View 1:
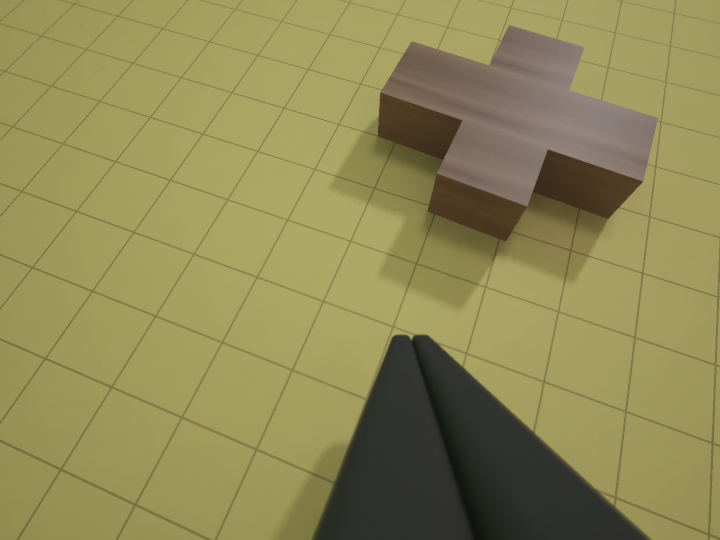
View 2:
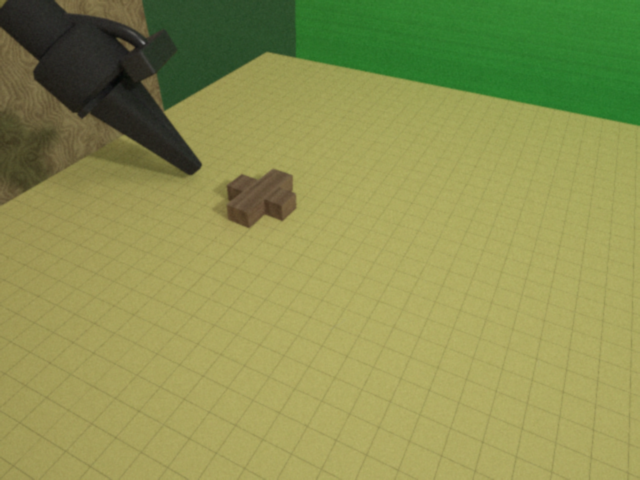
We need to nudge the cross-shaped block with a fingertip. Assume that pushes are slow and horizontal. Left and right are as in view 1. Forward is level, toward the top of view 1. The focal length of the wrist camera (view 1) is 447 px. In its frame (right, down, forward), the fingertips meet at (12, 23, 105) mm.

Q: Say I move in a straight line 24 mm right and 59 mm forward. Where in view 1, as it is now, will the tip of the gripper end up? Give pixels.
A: (481, 168)

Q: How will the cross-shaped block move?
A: It slides along with almost no turn.
